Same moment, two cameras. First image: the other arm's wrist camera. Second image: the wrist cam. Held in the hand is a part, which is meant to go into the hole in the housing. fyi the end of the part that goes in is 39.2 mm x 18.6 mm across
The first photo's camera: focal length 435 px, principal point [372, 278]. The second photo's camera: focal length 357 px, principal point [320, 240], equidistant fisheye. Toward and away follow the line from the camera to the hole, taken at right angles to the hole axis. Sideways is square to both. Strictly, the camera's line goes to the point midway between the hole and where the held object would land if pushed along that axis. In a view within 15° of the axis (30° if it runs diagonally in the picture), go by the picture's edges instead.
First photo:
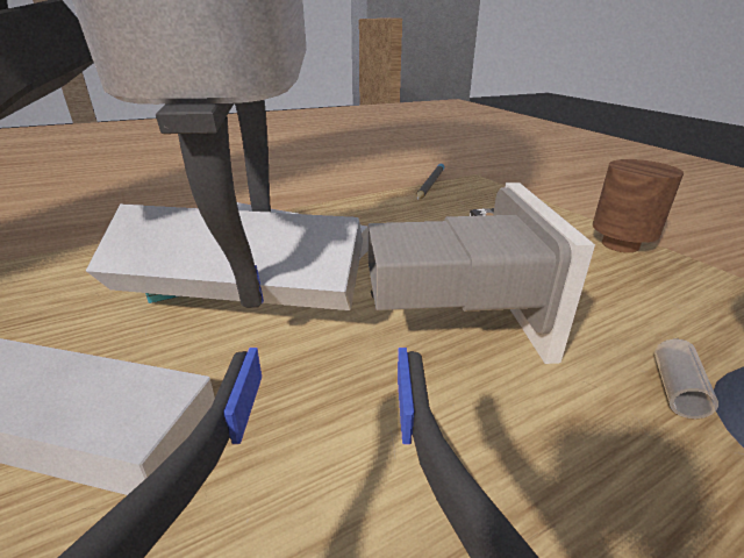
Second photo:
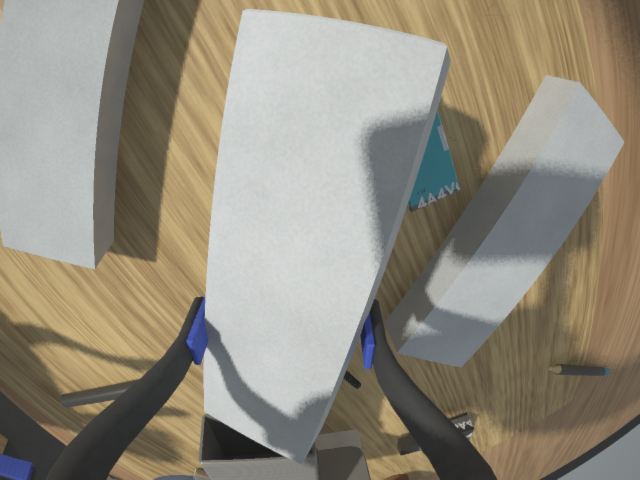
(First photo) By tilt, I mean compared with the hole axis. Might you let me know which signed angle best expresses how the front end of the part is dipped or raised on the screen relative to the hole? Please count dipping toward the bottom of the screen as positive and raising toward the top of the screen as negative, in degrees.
+6°

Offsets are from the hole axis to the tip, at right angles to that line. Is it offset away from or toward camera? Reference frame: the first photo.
Away

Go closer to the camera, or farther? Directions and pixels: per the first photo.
Closer.

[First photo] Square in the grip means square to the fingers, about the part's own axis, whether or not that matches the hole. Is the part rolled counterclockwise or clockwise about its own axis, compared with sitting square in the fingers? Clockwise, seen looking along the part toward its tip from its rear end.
Clockwise

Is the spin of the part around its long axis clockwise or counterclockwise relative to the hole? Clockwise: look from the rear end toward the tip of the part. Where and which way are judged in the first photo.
Clockwise

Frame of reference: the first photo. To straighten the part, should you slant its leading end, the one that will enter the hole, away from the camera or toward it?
away

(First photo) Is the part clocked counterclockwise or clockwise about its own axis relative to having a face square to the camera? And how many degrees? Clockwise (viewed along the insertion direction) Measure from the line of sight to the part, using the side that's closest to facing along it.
Counterclockwise, 31 deg

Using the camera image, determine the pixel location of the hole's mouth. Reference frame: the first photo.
[371, 264]

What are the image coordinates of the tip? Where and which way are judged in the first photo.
[355, 263]

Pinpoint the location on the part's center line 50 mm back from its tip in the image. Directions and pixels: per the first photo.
[252, 256]

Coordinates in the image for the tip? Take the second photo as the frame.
[263, 421]

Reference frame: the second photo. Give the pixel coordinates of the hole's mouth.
[255, 435]

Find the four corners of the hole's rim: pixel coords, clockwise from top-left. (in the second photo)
[204, 416], [306, 409], [312, 453], [201, 460]

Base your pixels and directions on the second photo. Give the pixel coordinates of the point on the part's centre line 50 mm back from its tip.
[284, 321]

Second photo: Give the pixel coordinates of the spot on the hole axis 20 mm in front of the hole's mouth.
[245, 407]

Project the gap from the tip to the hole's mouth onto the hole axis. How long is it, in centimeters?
0.74 cm

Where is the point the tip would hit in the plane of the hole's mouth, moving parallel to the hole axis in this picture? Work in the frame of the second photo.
[266, 431]

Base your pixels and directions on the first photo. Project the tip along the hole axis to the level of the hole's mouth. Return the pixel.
[371, 263]

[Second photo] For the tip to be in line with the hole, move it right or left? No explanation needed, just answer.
Left

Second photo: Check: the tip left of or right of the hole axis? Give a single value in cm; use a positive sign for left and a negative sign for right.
-0.44
